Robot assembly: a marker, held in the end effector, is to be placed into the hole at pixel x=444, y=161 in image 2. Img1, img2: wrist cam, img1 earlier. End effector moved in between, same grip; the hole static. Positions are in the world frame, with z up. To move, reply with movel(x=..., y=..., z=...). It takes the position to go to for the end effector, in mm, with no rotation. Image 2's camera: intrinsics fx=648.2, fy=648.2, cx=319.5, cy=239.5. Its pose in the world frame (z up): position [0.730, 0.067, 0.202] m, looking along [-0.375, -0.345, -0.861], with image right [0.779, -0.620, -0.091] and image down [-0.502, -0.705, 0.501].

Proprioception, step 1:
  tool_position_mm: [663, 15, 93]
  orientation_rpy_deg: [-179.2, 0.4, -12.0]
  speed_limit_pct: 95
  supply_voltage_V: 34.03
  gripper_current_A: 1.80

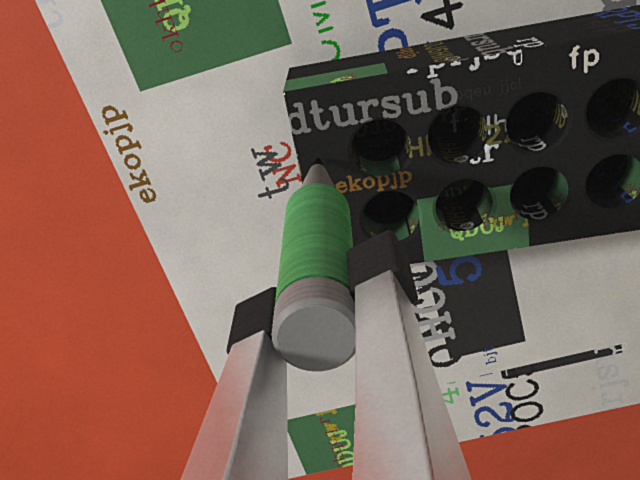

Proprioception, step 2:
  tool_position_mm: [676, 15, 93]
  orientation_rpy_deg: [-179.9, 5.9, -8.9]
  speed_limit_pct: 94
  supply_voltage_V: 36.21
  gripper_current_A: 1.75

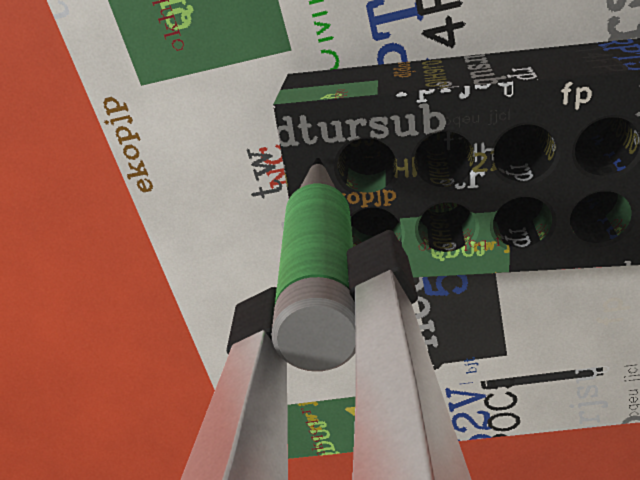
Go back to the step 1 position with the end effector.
movel(x=663, y=15, z=93)

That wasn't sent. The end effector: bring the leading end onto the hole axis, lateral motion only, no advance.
movel(x=705, y=-8, z=93)
